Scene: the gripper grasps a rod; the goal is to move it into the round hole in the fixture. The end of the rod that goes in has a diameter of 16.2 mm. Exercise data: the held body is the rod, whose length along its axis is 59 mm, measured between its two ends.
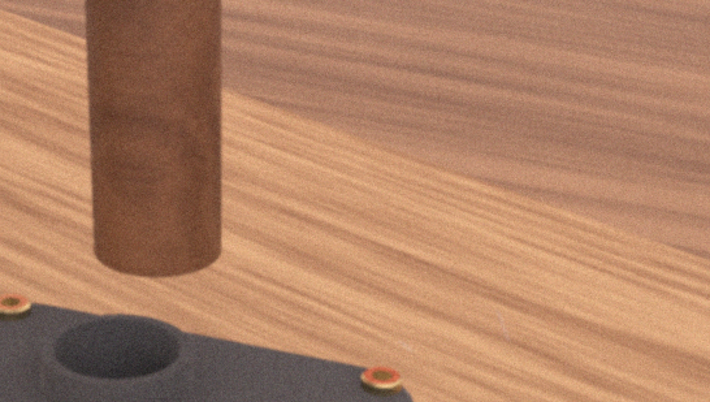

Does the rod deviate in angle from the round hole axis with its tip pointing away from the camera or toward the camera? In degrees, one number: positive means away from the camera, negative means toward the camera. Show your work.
If it were straight, the rod would be seen about 65° from end-on
It's seen about 64° from end-on
Its rear end leans 65 - 64 = 1° toward the camera, so its tip points away from the camera
So: 1

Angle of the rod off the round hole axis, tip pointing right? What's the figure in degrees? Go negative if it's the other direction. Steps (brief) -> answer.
Tip at [158, 249]
30 mm back along its center line: [153, 24]
If it were straight, that would be at [159, 23]
The difference has a component of 5.6 px left
At about 8.41 px/mm, that's 5.6 / 8.41 = 0.7 mm
Its rear end leans asin(0.7 / 30) = 1° that way, so its tip points right
So: 1
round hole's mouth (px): [117, 348]
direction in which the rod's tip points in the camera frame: [-0.05, 0.88, 0.47]
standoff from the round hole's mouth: 14.5 mm
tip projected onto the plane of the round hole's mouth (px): [157, 348]
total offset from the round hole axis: 5.2 mm
